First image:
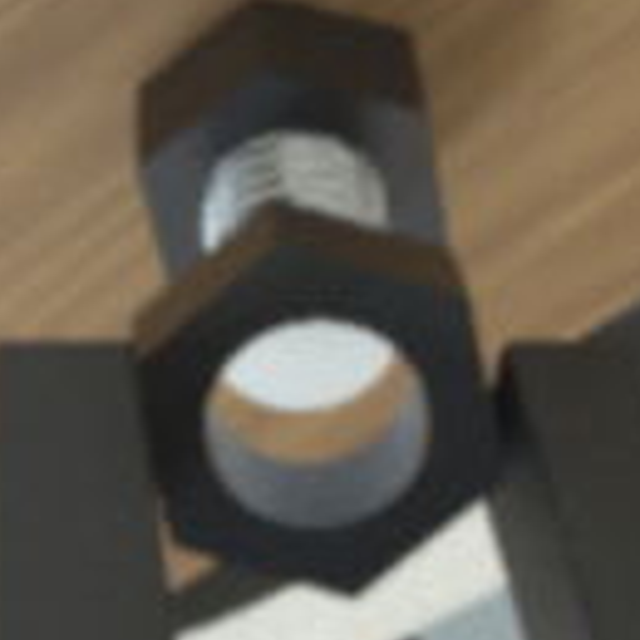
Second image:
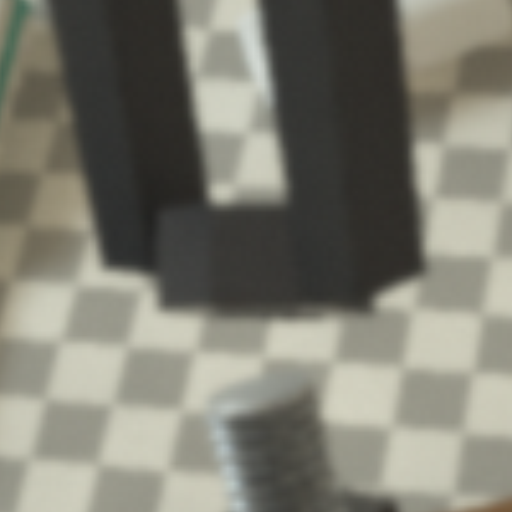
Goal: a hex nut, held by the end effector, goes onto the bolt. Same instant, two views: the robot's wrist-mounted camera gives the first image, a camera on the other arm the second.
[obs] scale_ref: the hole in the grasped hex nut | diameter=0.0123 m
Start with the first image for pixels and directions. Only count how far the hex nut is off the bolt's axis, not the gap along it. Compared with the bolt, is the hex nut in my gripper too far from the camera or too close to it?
It's too close to the camera.
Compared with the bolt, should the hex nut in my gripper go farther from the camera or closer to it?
It should go farther from the camera.
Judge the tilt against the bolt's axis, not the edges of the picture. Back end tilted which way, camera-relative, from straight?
Toward the camera.
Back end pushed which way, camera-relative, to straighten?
Away from the camera.
